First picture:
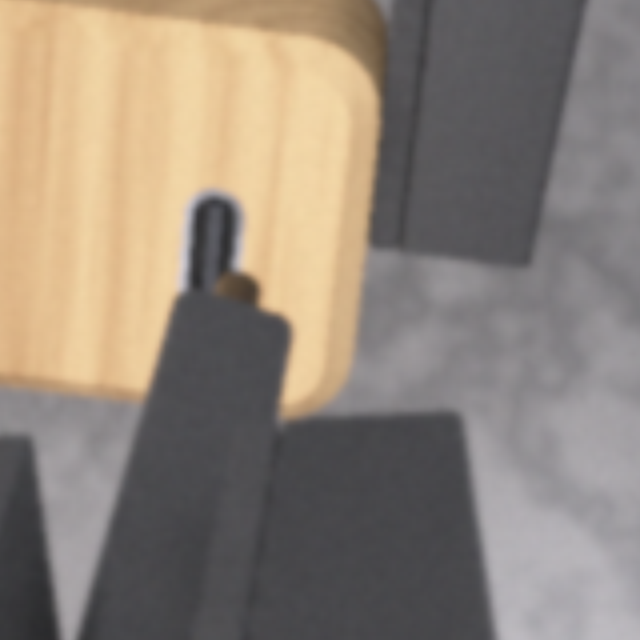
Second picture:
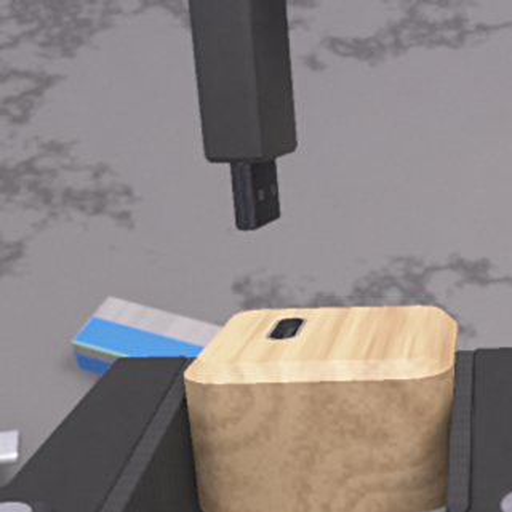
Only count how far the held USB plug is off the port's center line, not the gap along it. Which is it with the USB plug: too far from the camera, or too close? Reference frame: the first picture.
Too close to the camera, 0.8 mm.
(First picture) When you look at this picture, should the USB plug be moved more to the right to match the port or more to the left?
left
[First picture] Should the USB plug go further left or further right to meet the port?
left
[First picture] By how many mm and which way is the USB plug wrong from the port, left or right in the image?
1.7 mm right
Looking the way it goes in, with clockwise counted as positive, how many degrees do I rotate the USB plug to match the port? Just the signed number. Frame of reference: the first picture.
-10
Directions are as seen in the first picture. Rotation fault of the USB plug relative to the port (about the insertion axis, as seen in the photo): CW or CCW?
CW
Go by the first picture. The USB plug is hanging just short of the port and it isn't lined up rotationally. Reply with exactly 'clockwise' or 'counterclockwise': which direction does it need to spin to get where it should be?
counterclockwise
